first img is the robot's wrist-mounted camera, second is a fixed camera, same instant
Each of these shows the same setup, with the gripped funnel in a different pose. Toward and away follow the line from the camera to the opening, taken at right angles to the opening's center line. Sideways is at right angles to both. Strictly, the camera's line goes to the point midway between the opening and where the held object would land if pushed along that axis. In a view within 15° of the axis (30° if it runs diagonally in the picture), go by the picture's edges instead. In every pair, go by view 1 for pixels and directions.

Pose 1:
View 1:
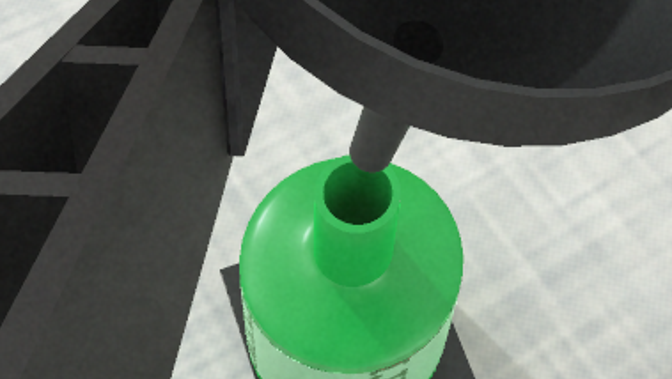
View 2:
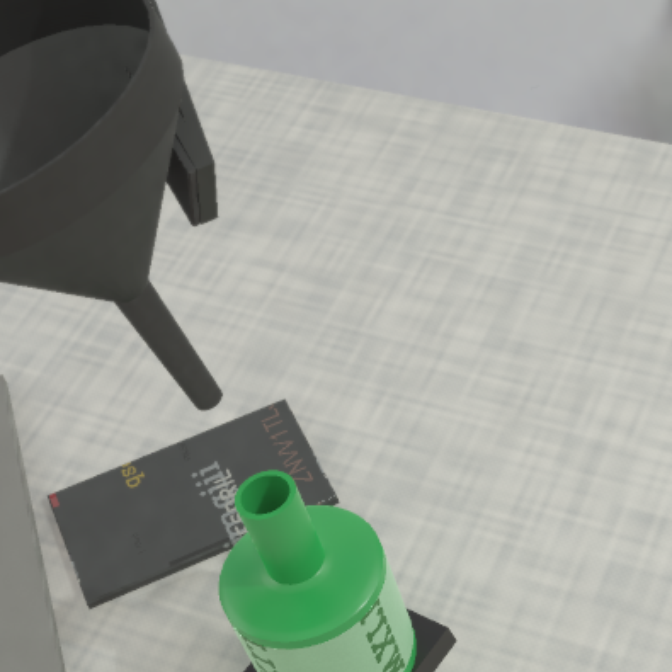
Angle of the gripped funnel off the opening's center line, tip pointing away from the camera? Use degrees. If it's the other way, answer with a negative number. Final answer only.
+1
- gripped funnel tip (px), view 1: [371, 152]
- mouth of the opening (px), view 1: [357, 192]
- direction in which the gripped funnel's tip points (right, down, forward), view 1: [-0.26, 0.52, 0.81]
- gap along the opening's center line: 27.0 mm

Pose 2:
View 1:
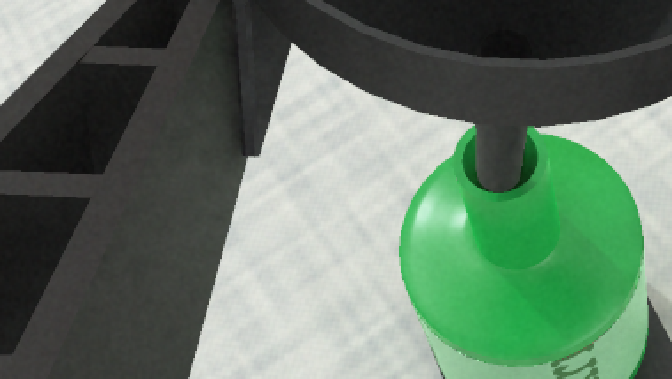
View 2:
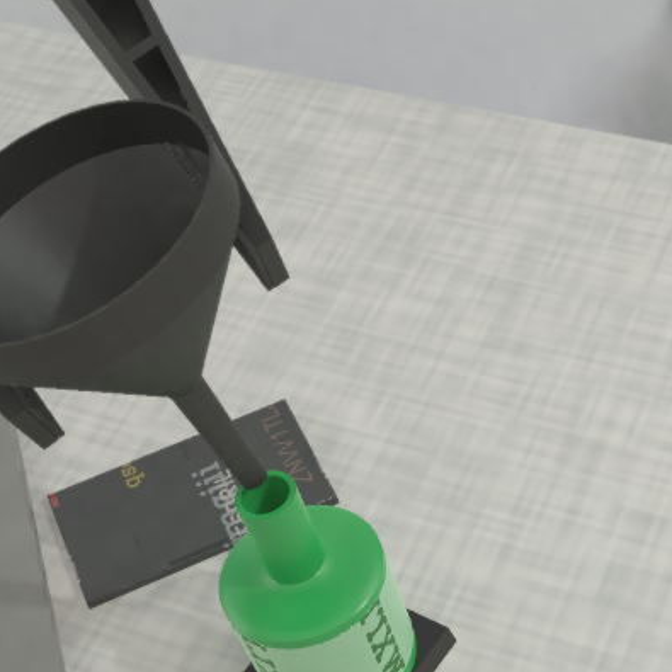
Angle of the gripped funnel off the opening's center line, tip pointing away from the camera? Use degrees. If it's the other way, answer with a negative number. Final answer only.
+3
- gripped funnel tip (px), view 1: [498, 172]
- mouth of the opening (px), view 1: [500, 158]
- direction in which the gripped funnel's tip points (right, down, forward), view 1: [-0.04, 0.57, 0.82]
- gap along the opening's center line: 2.5 mm

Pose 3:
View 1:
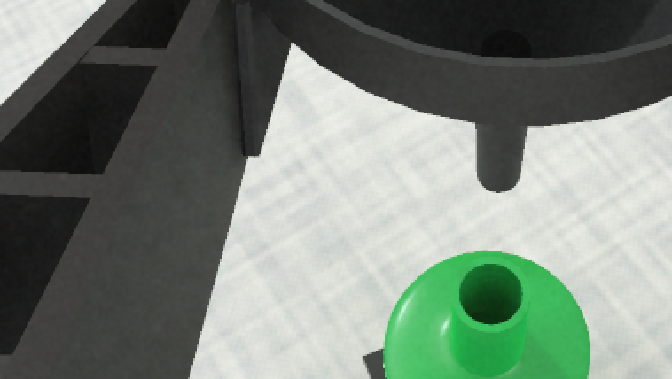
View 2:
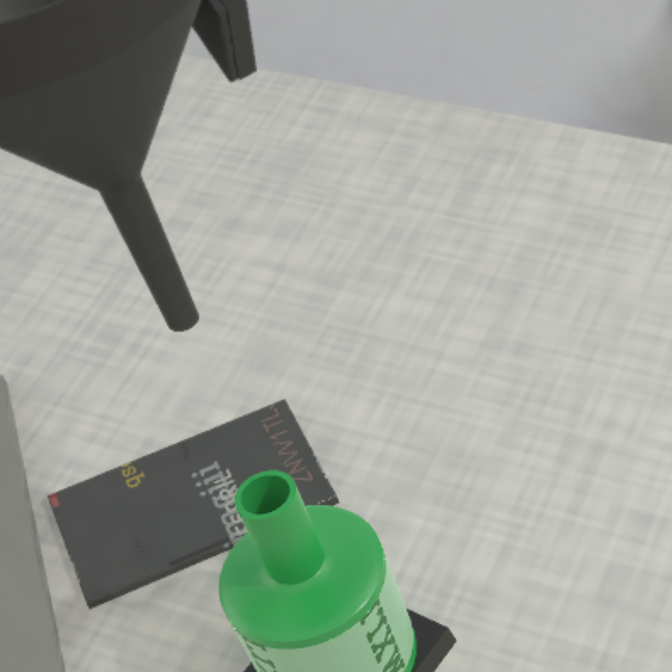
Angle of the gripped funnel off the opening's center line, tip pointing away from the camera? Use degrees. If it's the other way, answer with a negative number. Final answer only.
0
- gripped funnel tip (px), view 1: [498, 172]
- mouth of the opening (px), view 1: [490, 293]
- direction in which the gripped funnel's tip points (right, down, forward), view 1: [-0.04, 0.57, 0.82]
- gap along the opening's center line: 50.8 mm

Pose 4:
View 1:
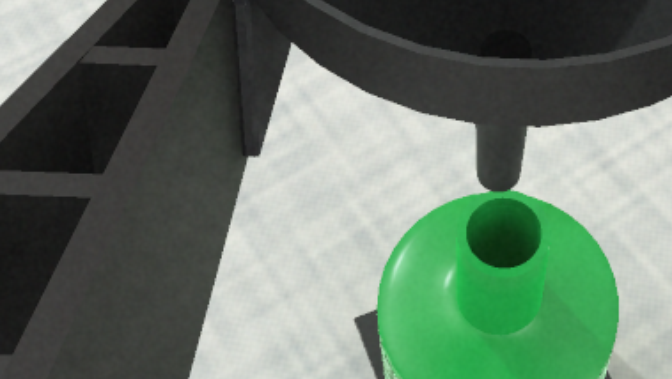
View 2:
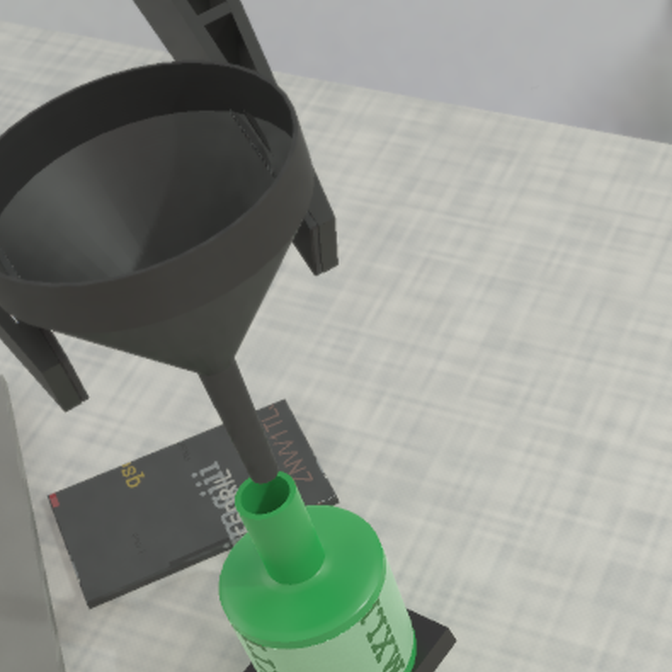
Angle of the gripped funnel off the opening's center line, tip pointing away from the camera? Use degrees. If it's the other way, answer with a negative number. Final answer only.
0
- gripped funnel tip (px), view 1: [498, 172]
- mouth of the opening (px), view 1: [503, 232]
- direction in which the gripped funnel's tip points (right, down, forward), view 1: [-0.04, 0.57, 0.82]
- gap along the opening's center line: 10.7 mm

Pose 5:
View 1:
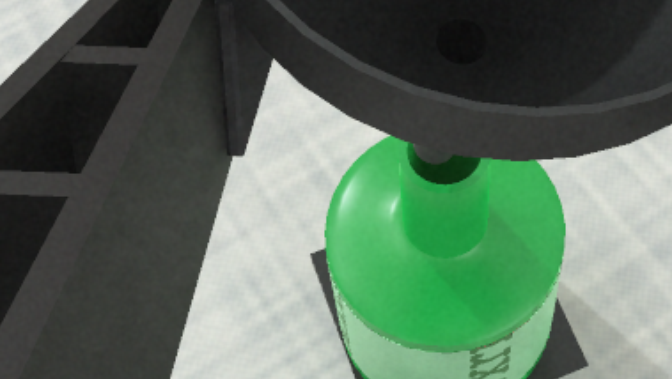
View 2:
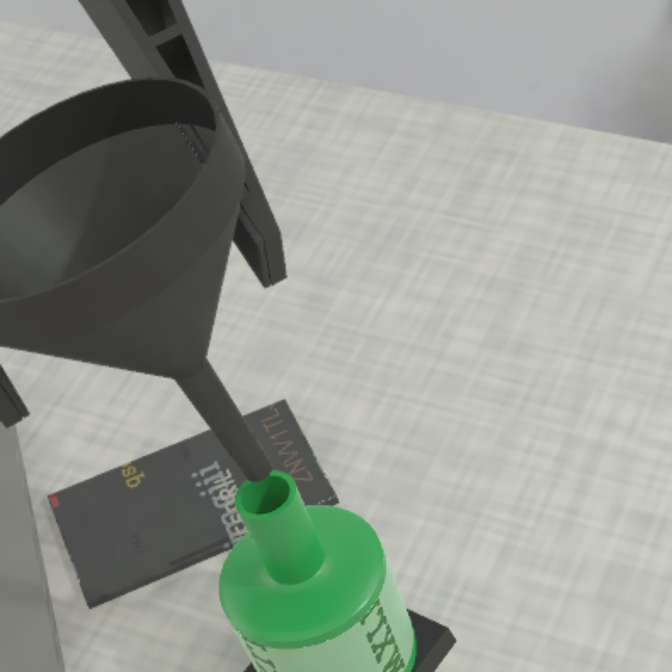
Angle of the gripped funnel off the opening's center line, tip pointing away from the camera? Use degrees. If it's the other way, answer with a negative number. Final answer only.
+5
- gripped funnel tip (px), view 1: [434, 143]
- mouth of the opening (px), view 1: [444, 150]
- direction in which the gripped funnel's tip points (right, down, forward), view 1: [-0.15, 0.49, 0.86]
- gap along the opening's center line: 5.5 mm

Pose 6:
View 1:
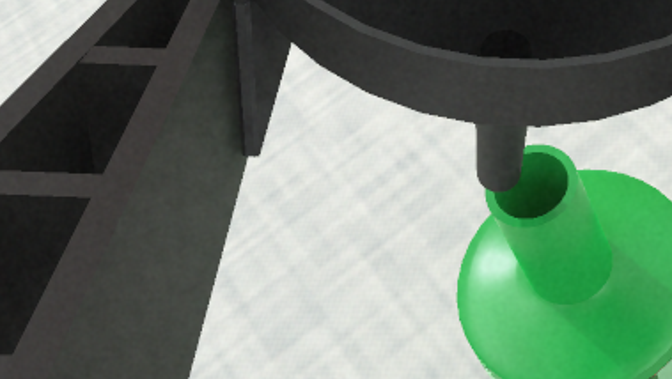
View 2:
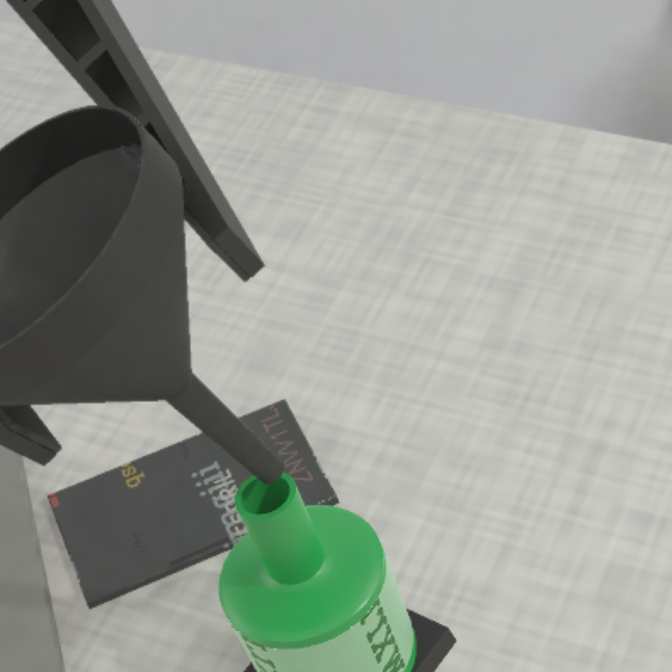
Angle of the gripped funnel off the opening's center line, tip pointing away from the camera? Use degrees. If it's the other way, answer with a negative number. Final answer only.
+13
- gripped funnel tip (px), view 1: [498, 172]
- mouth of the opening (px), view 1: [531, 185]
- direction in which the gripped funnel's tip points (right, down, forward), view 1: [-0.04, 0.57, 0.82]
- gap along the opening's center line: 4.7 mm
